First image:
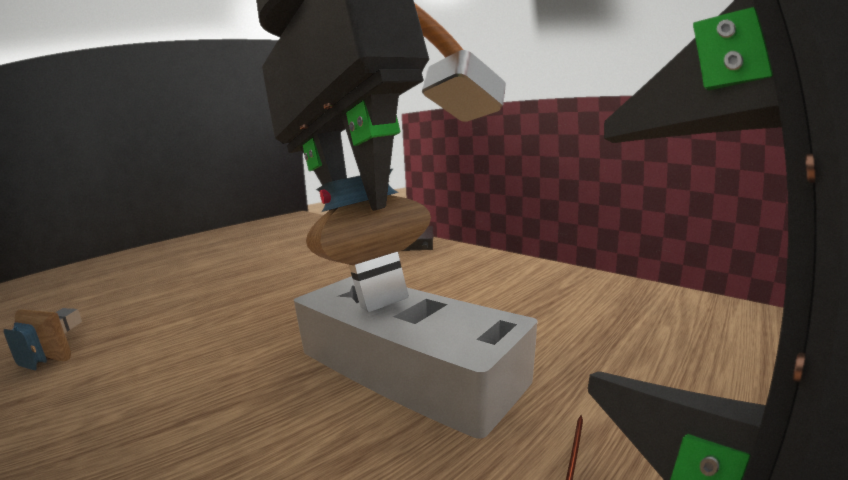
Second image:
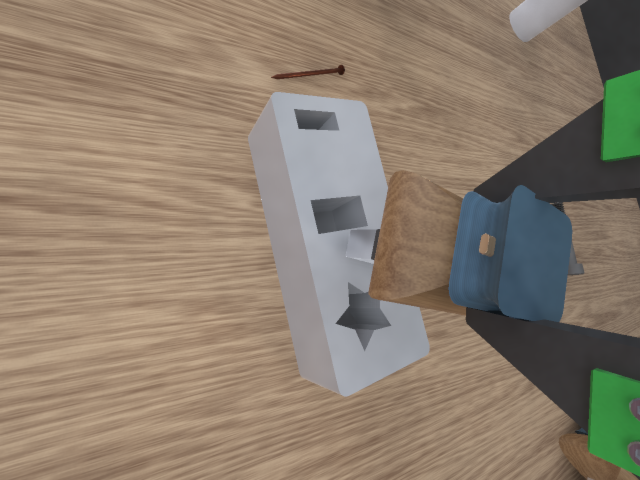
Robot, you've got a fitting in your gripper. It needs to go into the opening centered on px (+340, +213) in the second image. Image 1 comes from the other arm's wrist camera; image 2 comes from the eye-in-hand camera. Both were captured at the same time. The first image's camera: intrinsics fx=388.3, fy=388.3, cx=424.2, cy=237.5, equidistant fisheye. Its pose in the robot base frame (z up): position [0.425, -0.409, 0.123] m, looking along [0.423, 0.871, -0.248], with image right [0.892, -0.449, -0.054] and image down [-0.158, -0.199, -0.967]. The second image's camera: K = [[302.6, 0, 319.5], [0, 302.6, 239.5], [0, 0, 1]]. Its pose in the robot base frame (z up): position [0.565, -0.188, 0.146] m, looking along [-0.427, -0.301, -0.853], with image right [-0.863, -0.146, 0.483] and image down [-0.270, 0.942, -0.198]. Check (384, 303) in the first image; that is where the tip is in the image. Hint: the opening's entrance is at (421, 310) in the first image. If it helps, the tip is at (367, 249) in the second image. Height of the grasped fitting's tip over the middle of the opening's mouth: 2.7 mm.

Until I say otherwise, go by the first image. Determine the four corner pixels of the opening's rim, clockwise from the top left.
(392, 316), (426, 298), (448, 304), (415, 324)

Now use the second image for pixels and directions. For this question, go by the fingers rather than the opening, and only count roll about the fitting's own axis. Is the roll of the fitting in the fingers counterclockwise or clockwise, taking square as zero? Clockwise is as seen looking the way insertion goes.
Clockwise

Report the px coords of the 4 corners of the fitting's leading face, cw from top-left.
(350, 230), (387, 242), (383, 266), (345, 256)

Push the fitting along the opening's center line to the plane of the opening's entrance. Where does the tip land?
(363, 250)

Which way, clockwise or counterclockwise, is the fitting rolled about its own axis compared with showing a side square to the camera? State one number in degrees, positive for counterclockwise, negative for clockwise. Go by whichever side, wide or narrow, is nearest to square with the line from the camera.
-10

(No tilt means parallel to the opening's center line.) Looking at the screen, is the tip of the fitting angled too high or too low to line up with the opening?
Too high

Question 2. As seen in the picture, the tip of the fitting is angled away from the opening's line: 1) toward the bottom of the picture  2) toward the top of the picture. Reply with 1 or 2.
2

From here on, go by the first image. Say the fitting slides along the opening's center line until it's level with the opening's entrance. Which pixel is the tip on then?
(385, 308)

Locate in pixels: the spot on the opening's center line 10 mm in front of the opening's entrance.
(419, 293)

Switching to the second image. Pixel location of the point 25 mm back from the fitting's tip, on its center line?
(411, 252)

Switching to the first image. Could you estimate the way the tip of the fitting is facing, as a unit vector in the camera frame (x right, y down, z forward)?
[0.23, 0.97, 0.12]

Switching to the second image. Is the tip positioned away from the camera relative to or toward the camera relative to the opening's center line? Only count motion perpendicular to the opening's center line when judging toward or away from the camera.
Away

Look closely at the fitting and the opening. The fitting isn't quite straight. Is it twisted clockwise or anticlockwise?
clockwise

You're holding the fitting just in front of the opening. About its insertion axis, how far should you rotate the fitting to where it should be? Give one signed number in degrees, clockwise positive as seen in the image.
-22°

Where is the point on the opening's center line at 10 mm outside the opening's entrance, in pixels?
(353, 207)

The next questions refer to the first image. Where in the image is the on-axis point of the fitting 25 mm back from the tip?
(373, 258)

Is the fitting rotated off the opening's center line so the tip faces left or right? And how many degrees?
10° right
